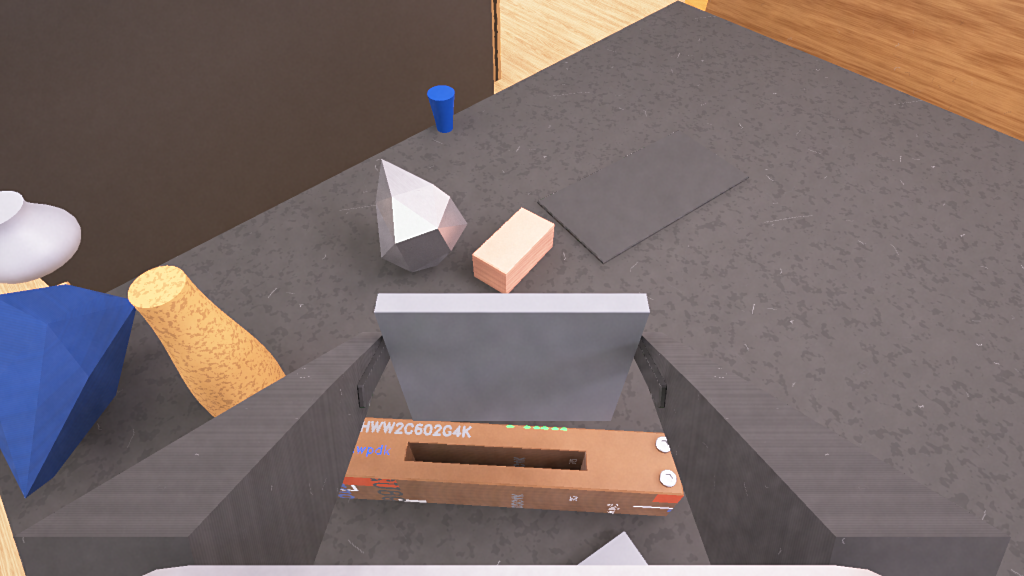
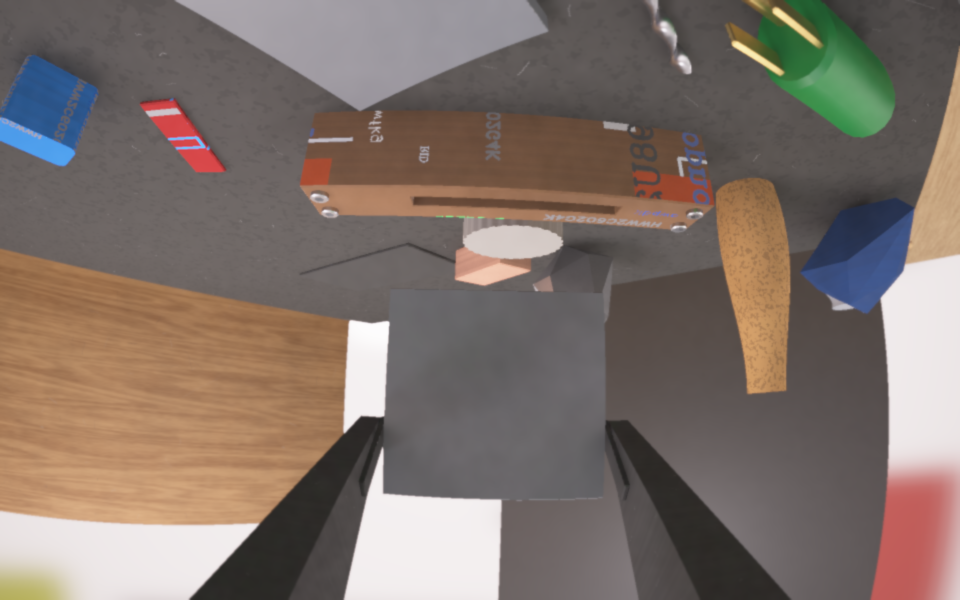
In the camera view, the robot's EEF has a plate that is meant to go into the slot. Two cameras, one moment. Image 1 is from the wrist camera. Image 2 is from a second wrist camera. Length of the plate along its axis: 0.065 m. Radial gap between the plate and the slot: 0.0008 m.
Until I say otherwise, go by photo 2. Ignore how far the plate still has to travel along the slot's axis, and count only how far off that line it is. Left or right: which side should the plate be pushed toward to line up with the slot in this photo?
right
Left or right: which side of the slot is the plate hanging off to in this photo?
left
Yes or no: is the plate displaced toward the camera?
No
